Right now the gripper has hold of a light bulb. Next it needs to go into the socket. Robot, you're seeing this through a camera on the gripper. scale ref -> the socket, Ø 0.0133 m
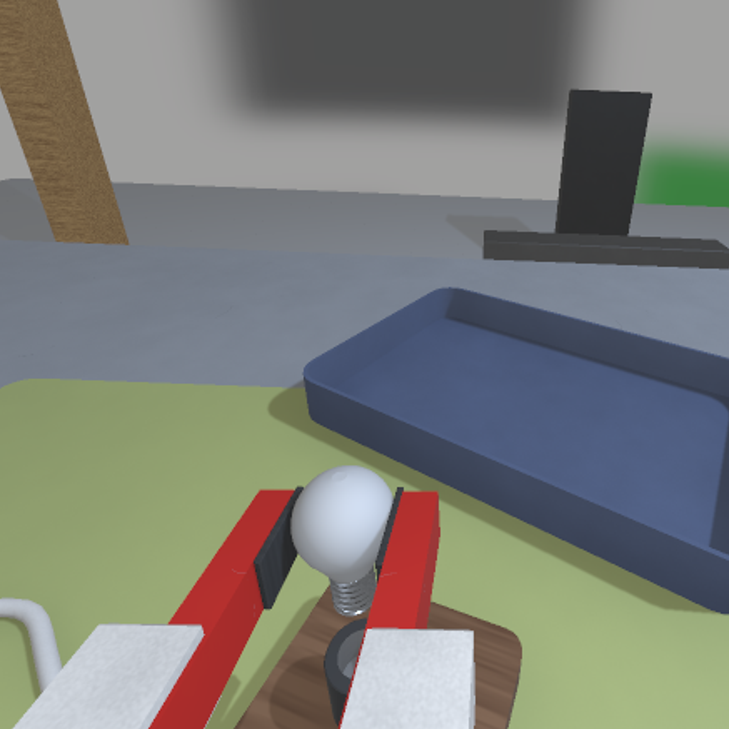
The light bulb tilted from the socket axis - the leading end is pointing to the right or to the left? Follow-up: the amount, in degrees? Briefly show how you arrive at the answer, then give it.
Leading end at (355, 597)
30 mm back along its center line: (343, 508)
If it were straight, that would be at (345, 518)
The difference has a component of 0.8 px to the left
At about 4.29 px/mm, that's 0.8 / 4.29 = 0.2 mm
Its upper end leans asin(0.2 / 30) = 0° that way
Answer: 0°

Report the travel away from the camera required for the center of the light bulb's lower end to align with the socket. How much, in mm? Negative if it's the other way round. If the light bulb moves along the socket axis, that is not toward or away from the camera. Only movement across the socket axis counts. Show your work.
Leading end at (355, 597), socket at (361, 653)
Gap along the axis ≈ 23.0 mm
Pushed straight in, it lands at (361, 647)
Its miss has a component of 5.1 px further from the camera
Scale that way ≈ 3.51 px/mm
Offset = 5.1 / 3.51 = 1.5 mm
Answer: -1.5

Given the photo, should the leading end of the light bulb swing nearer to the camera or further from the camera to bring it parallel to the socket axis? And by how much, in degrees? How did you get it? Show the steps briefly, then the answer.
Leading end at (355, 597)
30 mm back along its center line: (343, 508)
If it were straight, that would be at (345, 518)
The difference has a component of 11.6 px further from the camera
At about 3.15 px/mm, that's 11.6 / 3.15 = 3.7 mm
Its upper end leans asin(3.7 / 30) = 7° that way, so its leading end points nearer to the camera
Answer: 7° further
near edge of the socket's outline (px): (364, 677)
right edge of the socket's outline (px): (384, 645)
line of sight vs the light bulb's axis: 42°
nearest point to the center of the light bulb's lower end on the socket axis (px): (354, 602)
